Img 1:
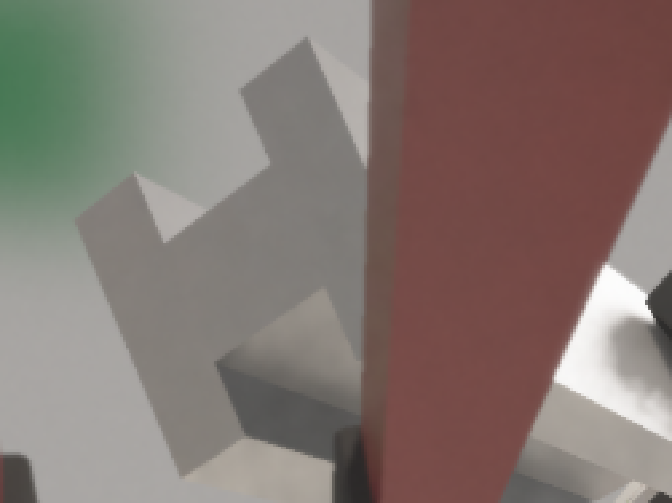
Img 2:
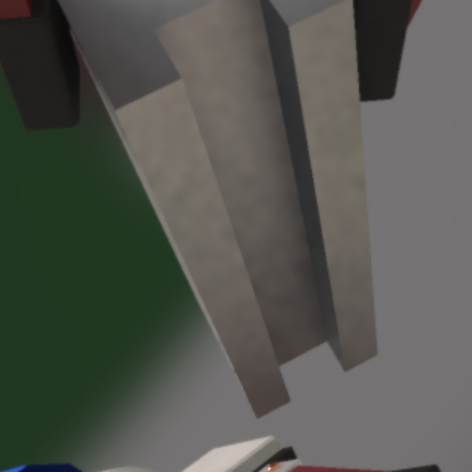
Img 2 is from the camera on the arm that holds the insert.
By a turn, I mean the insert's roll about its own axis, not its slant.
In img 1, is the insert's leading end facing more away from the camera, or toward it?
Toward

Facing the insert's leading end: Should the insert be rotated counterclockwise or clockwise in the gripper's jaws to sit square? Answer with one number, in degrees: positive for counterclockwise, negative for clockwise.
21

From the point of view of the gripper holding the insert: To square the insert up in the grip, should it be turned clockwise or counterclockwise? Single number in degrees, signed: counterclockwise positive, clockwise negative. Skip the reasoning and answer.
-21

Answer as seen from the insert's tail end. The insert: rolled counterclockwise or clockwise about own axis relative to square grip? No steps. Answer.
Counterclockwise
